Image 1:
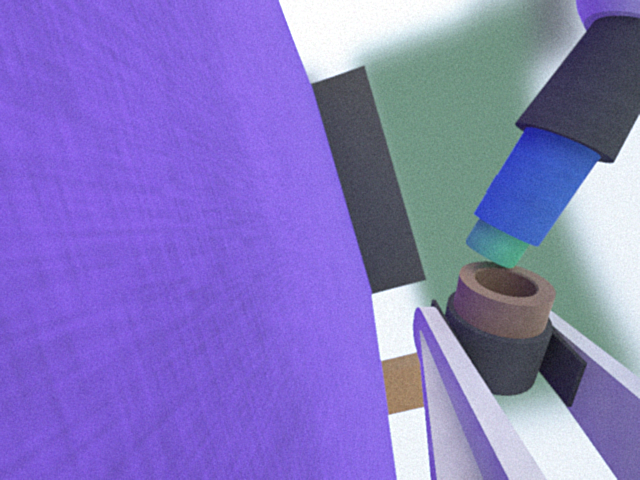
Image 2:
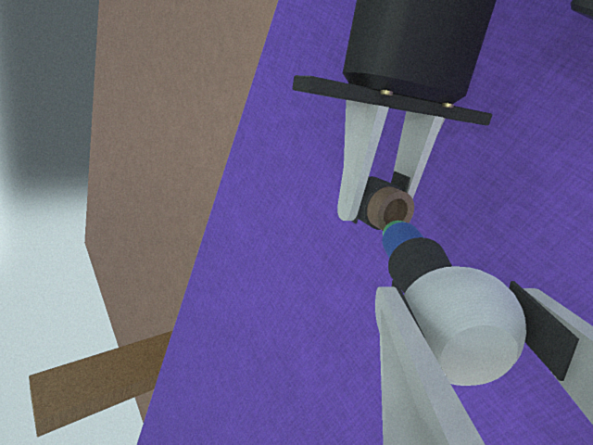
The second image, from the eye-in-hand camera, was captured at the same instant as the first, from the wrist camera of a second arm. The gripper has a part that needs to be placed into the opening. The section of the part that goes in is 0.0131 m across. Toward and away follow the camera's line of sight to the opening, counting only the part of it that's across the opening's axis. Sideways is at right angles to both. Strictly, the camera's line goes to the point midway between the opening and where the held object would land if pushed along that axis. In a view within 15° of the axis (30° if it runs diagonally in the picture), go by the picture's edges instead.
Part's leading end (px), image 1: [488, 254]
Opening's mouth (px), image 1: [505, 281]
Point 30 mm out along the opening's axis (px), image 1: [538, 152]
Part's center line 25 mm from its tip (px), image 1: [547, 164]
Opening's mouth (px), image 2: [396, 212]
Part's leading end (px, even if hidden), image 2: [396, 232]
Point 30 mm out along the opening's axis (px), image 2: [444, 237]
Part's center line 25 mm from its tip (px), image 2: [412, 257]
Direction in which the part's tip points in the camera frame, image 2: [0.01, -0.36, 0.93]
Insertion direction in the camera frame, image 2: [-0.37, -0.34, 0.86]
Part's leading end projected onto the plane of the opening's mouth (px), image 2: [393, 231]
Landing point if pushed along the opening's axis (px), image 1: [486, 263]

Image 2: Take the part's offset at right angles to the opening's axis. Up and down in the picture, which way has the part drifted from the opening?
Down

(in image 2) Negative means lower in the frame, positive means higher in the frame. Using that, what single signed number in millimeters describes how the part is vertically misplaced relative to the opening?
-8.0 mm

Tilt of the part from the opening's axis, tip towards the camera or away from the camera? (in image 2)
Away

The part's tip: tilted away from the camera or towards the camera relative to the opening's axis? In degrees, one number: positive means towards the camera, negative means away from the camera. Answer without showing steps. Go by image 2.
-20

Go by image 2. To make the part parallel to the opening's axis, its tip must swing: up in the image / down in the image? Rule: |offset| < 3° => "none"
Down

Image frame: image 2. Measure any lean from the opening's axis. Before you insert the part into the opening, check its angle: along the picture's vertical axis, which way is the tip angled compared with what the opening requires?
Up

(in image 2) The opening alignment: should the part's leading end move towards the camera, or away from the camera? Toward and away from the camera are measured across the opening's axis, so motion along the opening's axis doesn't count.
Towards

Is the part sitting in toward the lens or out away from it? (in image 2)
out

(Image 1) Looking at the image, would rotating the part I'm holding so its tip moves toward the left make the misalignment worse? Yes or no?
Yes

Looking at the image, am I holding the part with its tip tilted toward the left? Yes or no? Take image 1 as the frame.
Yes
